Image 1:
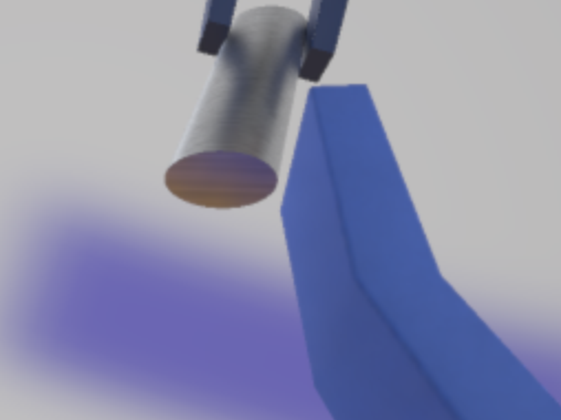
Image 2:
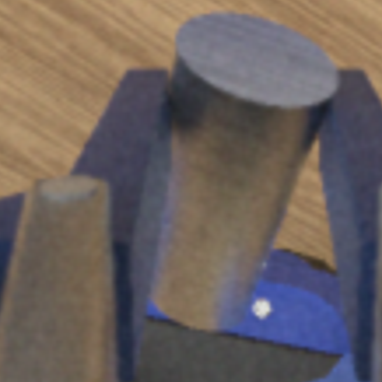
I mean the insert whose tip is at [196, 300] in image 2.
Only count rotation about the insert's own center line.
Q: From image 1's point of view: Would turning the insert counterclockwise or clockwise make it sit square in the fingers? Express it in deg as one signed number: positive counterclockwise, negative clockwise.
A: -18
